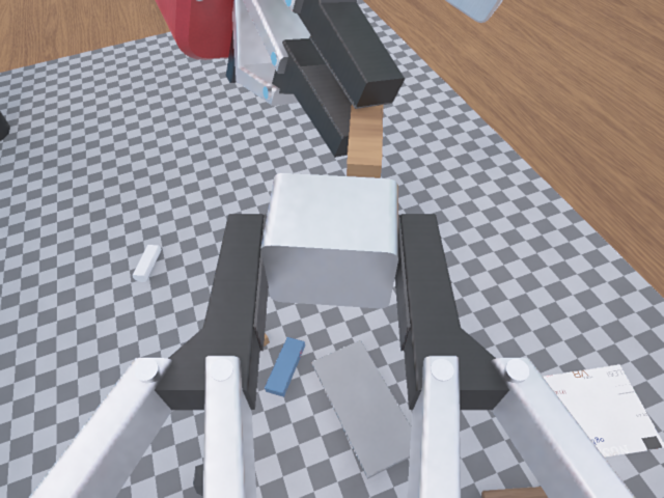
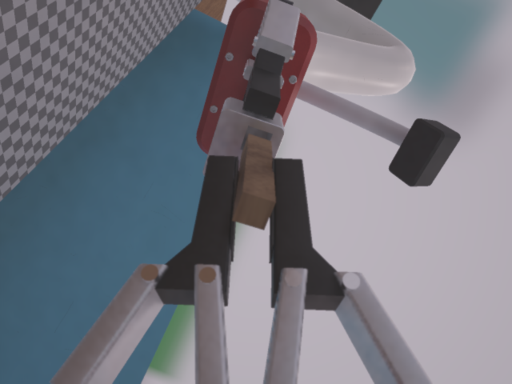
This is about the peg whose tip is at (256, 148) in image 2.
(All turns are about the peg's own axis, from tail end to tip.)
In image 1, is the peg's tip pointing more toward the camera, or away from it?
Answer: Toward

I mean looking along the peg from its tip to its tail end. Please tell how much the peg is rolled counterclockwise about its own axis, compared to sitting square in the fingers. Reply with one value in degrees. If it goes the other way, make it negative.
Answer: 17

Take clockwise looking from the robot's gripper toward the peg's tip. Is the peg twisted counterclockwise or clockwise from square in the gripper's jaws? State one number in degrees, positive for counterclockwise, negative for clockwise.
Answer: -17

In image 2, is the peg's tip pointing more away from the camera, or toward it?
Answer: Away
